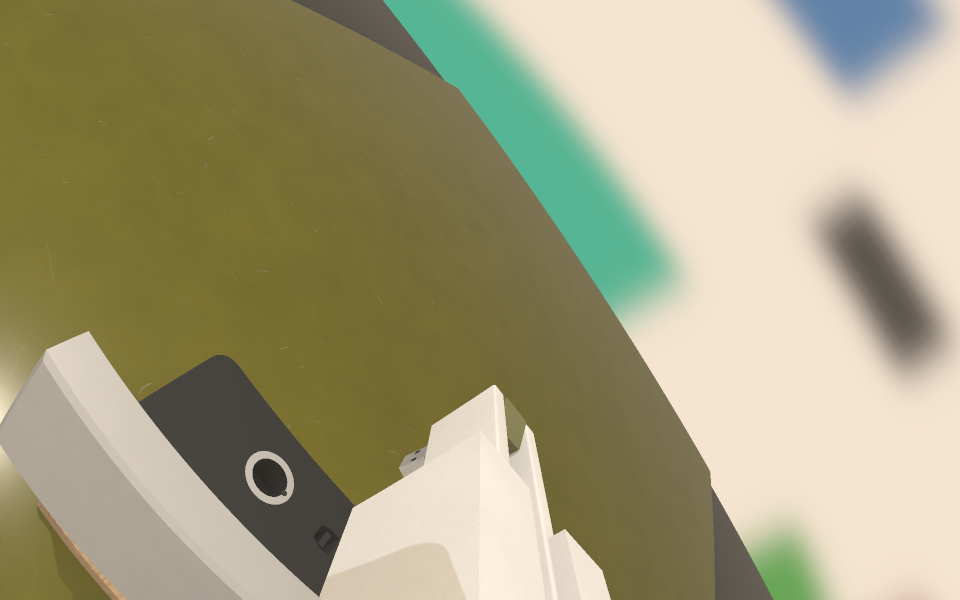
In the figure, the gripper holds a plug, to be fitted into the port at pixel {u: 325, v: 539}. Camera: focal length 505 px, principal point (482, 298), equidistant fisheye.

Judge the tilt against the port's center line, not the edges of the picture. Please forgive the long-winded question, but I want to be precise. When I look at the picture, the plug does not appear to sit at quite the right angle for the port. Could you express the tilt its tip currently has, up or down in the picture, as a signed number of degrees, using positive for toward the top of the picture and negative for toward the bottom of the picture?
+2°
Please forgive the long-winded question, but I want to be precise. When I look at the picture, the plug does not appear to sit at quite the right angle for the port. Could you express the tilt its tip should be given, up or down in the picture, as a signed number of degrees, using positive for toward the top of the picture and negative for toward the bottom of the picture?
-2°
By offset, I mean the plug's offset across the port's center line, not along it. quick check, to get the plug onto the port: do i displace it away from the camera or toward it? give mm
toward the camera, 6 mm
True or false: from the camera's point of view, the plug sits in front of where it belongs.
False
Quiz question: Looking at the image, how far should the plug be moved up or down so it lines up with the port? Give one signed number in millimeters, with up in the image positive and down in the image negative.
-8 mm
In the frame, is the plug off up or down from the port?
up
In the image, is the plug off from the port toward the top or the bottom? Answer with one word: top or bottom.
top
